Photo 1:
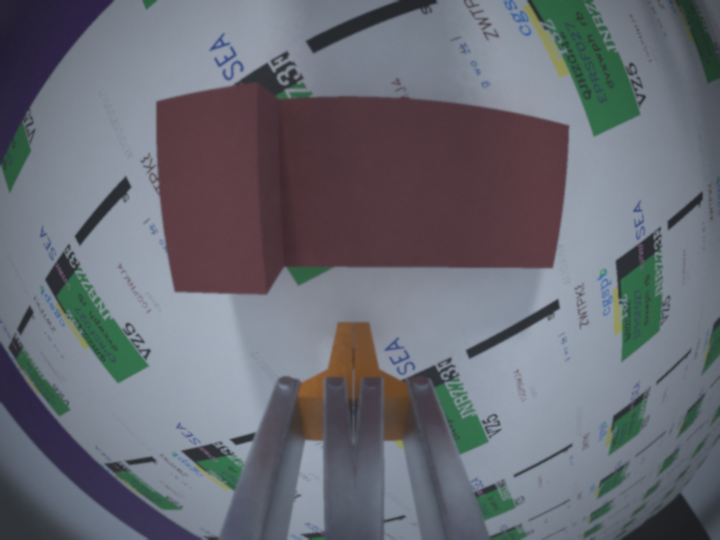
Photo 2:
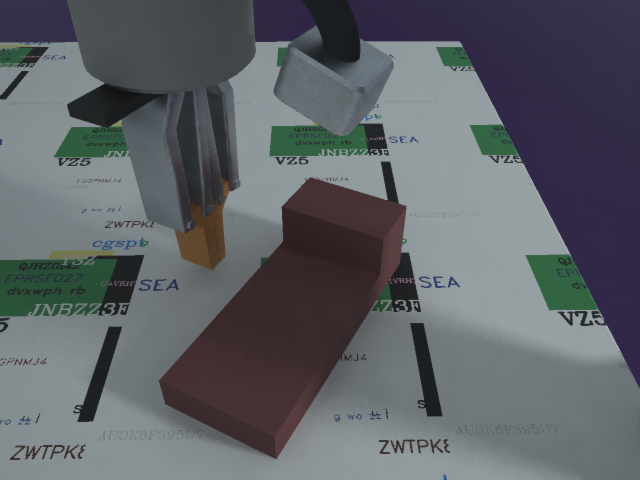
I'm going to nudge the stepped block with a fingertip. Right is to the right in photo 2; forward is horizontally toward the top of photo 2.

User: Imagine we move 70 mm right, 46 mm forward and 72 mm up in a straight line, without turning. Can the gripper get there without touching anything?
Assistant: Yes.
